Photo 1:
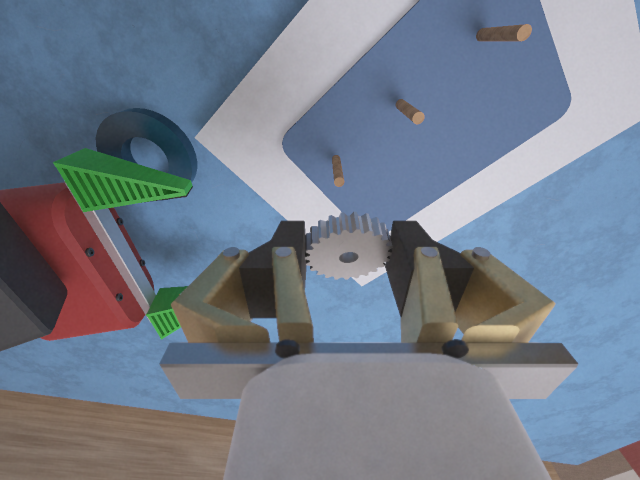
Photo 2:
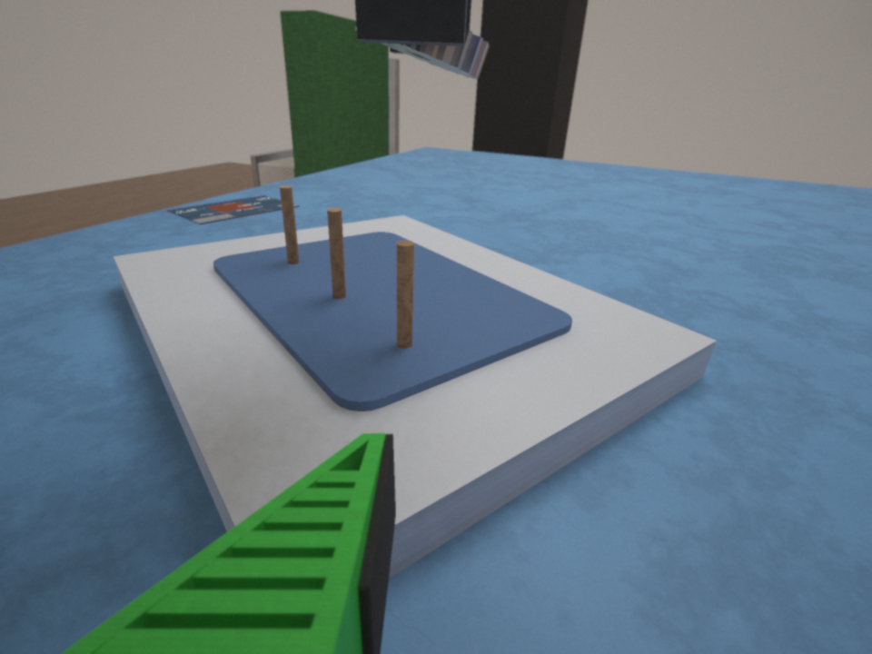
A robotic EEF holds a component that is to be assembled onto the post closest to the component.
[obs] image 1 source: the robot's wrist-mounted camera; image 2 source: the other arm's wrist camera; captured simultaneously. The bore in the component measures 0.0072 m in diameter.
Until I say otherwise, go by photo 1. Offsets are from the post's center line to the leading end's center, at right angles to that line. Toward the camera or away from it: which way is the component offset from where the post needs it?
Away
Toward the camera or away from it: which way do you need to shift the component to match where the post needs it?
Toward
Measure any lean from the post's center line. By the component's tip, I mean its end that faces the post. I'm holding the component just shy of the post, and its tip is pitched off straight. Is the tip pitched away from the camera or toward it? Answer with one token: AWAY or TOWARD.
TOWARD
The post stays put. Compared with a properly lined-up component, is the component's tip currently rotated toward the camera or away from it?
The tip is rotated 17.0° toward the camera.
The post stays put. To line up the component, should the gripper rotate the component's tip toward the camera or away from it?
Rotate the tip 17.0° away from the camera.
